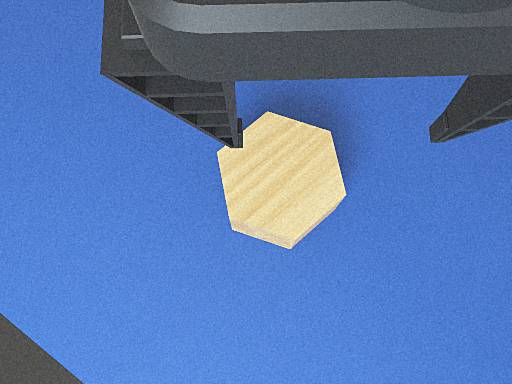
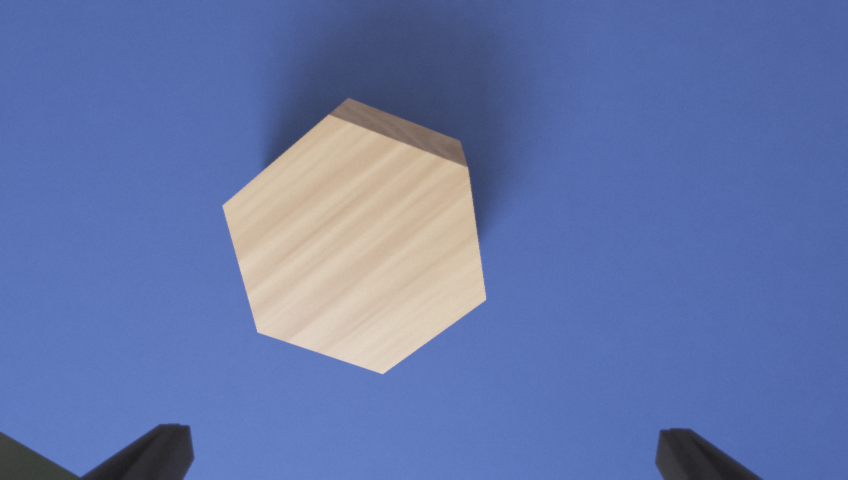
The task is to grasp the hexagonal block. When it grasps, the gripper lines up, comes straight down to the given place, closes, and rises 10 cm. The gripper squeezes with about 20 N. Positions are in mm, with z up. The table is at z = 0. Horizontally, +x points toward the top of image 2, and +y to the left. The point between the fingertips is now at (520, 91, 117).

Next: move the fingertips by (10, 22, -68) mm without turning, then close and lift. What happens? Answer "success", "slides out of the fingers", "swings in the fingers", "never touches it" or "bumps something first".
never touches it

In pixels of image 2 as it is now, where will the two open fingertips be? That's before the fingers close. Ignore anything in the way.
(199, 251) and (492, 253)

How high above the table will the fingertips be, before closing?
49 mm

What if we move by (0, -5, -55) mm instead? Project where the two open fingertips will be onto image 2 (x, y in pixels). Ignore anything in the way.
(290, 305) and (600, 307)

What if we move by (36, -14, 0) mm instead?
(253, 247) and (775, 251)
